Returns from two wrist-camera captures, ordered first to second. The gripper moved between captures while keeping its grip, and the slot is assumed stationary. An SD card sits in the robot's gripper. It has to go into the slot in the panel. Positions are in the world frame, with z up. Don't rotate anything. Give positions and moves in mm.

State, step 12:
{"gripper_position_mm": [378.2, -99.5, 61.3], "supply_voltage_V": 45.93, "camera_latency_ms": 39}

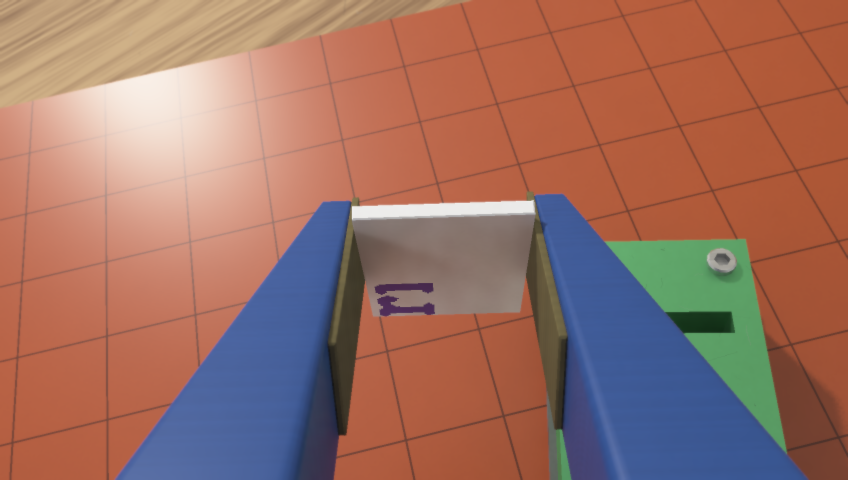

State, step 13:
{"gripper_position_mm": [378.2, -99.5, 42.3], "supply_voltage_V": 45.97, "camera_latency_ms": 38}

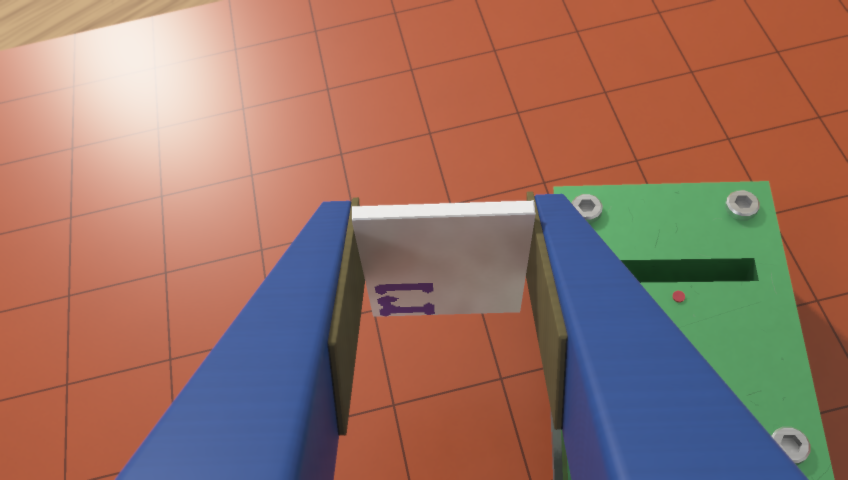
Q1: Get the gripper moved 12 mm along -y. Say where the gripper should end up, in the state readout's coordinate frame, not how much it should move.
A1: [378.2, -111.5, 42.3]

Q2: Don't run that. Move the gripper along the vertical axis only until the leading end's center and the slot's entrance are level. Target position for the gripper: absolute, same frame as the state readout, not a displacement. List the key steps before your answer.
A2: Now at [378.2, -99.5, 42.3]
Move by [0.0, 0.0, -2.1]
x: 378.2 + 0.0 = 378.2
y: -99.5 + 0.0 = -99.5
z: 42.3 - 2.1 = 40.2
Answer: [378.2, -99.5, 40.2]

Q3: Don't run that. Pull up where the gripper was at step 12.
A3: [378.2, -99.5, 61.3]
